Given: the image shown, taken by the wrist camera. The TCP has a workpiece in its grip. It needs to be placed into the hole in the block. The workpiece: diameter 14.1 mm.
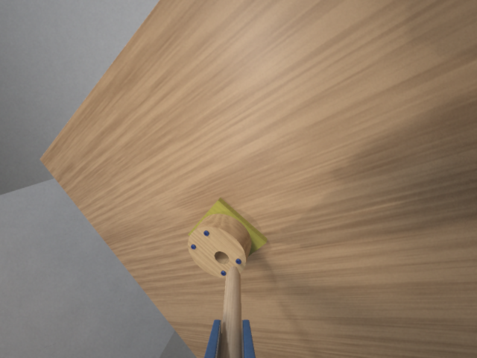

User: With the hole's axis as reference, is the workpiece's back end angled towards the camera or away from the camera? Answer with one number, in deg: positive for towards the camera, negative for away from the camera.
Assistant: +6
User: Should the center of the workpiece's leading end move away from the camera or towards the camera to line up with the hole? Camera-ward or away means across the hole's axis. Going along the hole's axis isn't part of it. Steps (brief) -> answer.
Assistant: Tip at (233, 269), hole at (221, 257)
Gap along the axis ≈ 12.1 mm
Pushed straight in, it lands at (237, 259)
Its miss has a component of 5.4 px towards the camera
Scale that way ≈ 0.67 px/mm
Offset = 5.4 / 0.67 = 8.1 mm
Answer: away
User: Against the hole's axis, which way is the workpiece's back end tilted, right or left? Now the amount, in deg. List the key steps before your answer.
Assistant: Tip at (233, 269)
50 mm back along its center line: (231, 326)
If it were straight, that would be at (212, 323)
The difference has a component of 19.0 px right
At about 1.41 px/mm, that's 19.0 / 1.41 = 13.5 mm
Its back end leans asin(13.5 / 50) = 16° that way, so its tip points left
Answer: 16° right
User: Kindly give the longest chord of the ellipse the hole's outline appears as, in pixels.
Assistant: 16
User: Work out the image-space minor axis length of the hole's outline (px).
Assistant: 11
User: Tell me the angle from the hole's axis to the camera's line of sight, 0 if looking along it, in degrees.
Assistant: 49
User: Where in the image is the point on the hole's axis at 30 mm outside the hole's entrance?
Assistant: (209, 281)
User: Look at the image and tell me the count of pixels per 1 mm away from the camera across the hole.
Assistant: 0.7
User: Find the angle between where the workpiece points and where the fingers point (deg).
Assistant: 20
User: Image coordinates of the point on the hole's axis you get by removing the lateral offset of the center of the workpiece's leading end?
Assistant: (217, 266)
